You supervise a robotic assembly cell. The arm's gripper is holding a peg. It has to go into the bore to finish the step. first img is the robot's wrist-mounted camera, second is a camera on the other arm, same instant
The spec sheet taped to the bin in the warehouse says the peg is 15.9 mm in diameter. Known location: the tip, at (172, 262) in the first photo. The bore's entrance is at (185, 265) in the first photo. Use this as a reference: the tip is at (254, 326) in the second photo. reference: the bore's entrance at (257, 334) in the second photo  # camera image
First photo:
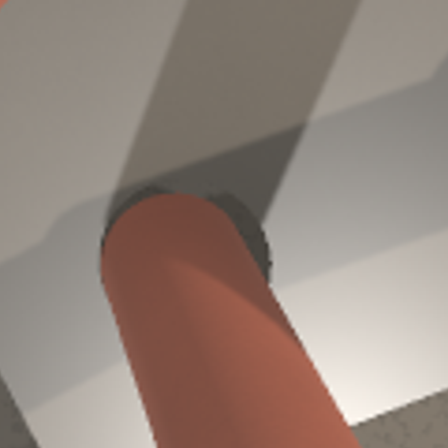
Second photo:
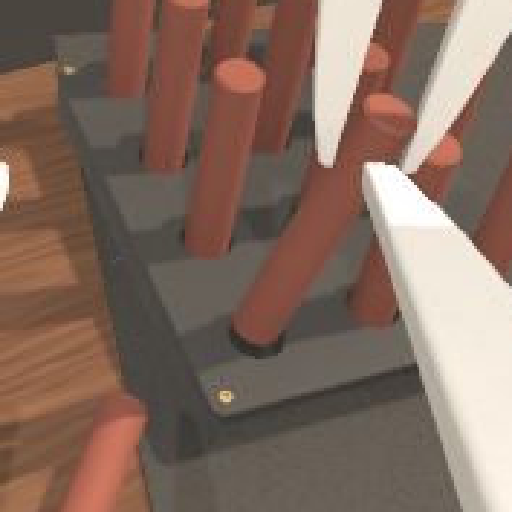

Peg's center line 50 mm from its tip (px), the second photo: (317, 228)
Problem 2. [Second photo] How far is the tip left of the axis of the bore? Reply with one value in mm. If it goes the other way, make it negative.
+1
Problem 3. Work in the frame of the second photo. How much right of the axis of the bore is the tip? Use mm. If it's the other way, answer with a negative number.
-1
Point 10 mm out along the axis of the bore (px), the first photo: (178, 294)
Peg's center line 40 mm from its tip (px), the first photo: (231, 394)
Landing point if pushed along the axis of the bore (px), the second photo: (253, 331)
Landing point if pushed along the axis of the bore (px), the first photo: (174, 255)
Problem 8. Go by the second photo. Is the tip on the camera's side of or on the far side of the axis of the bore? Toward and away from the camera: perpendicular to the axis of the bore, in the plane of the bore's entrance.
Far side
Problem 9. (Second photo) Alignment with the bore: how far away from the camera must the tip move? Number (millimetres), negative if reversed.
-1
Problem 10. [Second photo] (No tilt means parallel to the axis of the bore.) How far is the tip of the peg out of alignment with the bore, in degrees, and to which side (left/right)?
12 degrees, left
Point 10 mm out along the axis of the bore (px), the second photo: (262, 315)
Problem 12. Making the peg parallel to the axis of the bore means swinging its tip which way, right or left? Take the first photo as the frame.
Right
